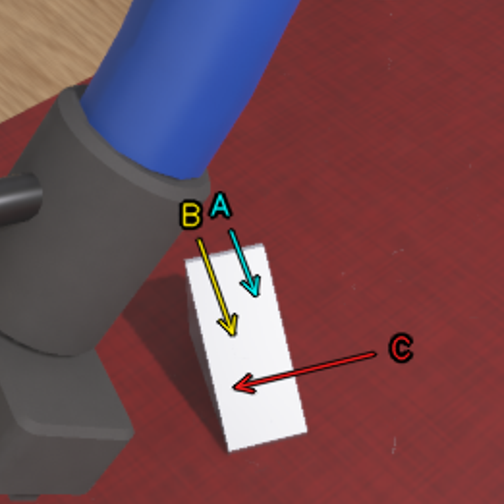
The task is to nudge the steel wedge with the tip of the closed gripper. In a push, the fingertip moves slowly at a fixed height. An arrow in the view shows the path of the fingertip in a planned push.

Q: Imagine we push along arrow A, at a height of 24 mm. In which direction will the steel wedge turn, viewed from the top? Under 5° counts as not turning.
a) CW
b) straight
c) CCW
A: a
